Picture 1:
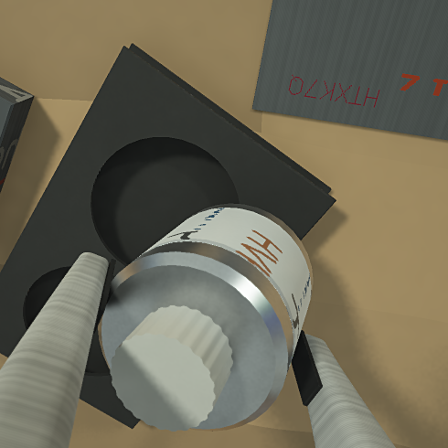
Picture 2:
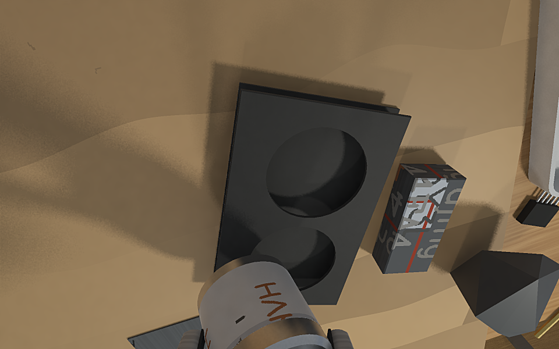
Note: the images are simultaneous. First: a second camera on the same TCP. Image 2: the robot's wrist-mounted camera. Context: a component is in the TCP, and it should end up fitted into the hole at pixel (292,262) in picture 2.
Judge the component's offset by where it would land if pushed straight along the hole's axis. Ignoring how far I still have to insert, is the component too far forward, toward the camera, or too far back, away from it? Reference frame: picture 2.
It's too far forward.
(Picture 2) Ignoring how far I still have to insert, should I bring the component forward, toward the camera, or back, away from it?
I should bring it back.
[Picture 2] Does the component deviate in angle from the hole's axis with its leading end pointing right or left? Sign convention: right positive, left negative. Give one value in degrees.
-14
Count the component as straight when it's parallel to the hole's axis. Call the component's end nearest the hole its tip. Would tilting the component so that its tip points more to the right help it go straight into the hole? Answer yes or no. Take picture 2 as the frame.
yes
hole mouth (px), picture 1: (164, 213)
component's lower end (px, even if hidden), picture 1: (237, 275)
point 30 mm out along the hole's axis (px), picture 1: (145, 257)
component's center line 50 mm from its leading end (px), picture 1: (171, 368)
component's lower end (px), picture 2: (243, 288)
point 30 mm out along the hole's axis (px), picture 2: (306, 314)
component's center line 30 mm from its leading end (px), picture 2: (267, 348)
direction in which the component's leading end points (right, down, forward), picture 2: [-0.40, -0.44, 0.81]
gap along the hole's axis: 15 mm
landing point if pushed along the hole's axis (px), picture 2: (242, 264)
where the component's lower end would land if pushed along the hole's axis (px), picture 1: (238, 253)
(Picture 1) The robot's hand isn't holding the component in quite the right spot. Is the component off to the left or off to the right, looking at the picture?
It's off to the right.
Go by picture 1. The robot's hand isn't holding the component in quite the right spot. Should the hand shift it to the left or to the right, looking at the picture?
It should shift it to the left.
